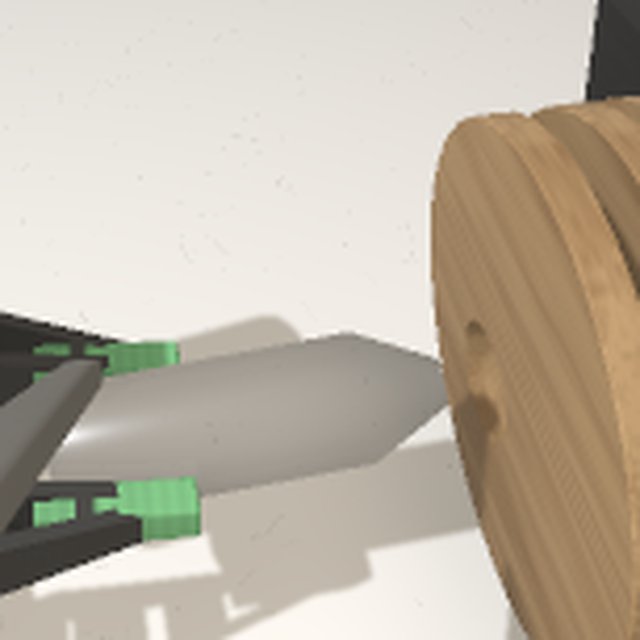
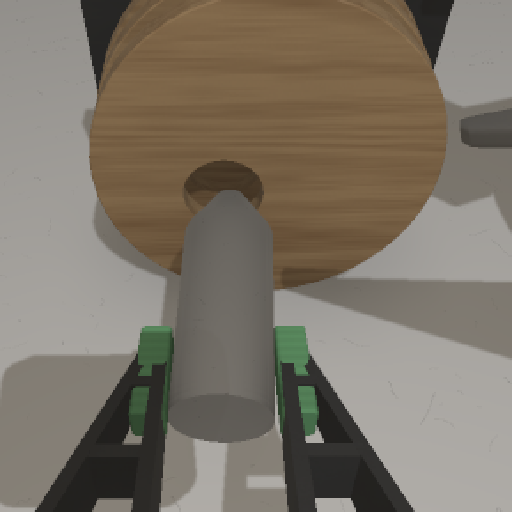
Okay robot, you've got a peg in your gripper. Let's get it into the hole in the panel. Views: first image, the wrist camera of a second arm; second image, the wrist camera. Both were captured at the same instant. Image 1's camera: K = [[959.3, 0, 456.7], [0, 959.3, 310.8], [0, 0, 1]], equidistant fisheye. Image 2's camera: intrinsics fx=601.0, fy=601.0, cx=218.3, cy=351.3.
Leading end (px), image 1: [441, 382]
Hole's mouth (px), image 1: [484, 383]
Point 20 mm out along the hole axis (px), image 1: [385, 403]
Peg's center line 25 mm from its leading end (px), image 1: [309, 408]
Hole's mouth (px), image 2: [223, 194]
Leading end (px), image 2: [230, 201]
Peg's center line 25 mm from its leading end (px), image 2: [227, 265]
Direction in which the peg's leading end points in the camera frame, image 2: [0.04, -0.84, 0.54]
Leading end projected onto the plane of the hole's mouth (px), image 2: [229, 180]
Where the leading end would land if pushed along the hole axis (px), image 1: [489, 372]
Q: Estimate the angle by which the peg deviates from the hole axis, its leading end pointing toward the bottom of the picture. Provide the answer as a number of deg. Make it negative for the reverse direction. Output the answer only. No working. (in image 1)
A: 0
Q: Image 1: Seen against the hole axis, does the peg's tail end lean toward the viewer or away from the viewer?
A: Away
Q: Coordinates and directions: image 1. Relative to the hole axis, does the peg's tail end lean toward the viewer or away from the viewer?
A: Away
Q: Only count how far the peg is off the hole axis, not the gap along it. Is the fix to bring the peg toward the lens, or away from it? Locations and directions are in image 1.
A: Away from the lens, 5.5 mm.
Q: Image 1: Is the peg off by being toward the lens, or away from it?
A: Toward the lens, 5.5 mm.
